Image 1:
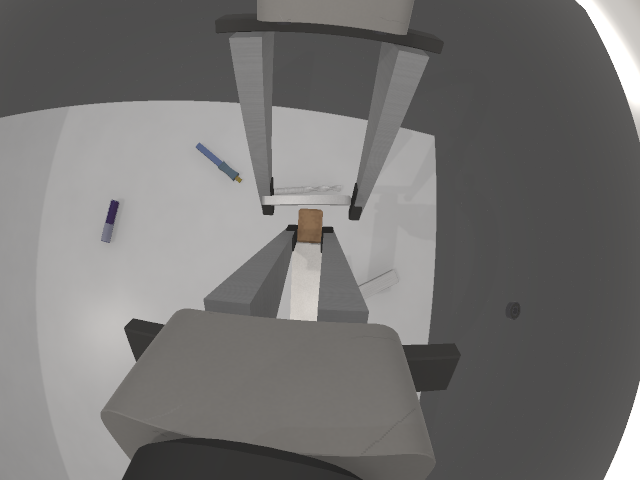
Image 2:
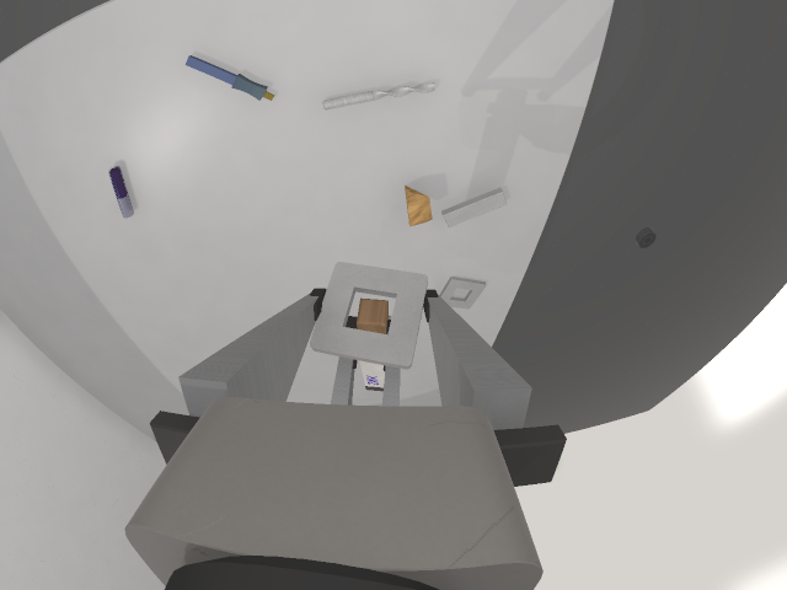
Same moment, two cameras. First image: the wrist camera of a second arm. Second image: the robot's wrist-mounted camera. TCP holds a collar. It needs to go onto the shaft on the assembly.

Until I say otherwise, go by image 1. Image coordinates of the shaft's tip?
(311, 209)

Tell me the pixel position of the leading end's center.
(311, 205)

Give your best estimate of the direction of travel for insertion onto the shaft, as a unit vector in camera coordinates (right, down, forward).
[-0.06, 1.00, 0.06]

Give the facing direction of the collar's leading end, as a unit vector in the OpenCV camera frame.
[0.00, 0.99, 0.11]

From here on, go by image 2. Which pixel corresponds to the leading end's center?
(371, 314)

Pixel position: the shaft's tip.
(372, 310)

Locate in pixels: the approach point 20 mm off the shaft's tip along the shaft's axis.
(370, 287)

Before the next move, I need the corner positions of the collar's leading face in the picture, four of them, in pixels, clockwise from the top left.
(338, 266), (428, 280), (410, 370), (311, 350)

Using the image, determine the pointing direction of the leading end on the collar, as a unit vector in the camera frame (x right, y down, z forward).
[0.04, 0.48, 0.88]

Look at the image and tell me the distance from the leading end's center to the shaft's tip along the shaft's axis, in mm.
2.3 mm

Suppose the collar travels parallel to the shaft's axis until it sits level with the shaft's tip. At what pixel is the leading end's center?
(371, 316)

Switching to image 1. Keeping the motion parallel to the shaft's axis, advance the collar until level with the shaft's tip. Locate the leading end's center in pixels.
(311, 209)

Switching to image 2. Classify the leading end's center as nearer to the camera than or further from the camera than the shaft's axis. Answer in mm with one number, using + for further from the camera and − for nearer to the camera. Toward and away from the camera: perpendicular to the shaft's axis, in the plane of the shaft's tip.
-3.2

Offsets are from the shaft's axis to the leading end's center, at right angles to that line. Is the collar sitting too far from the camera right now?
No

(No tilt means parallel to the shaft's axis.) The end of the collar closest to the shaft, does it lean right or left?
It leans right.

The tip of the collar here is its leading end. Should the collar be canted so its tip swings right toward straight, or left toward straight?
Left

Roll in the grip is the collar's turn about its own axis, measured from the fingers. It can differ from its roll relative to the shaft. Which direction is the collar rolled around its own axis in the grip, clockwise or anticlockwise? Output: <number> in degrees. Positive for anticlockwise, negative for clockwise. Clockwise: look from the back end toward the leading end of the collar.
-11

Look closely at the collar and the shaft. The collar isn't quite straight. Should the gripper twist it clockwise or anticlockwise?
anticlockwise

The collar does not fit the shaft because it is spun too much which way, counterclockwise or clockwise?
clockwise

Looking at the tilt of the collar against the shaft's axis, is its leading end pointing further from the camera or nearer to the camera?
further

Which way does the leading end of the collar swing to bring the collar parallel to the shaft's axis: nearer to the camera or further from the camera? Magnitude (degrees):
nearer, 2°
